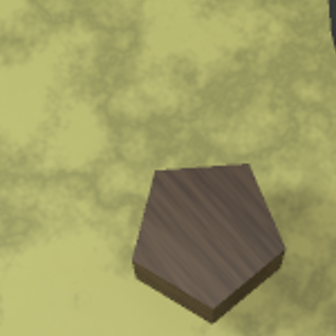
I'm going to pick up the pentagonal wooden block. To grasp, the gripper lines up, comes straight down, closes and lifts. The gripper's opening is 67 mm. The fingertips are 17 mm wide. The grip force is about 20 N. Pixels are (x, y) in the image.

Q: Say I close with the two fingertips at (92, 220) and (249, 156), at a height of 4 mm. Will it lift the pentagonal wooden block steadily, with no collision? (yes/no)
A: no
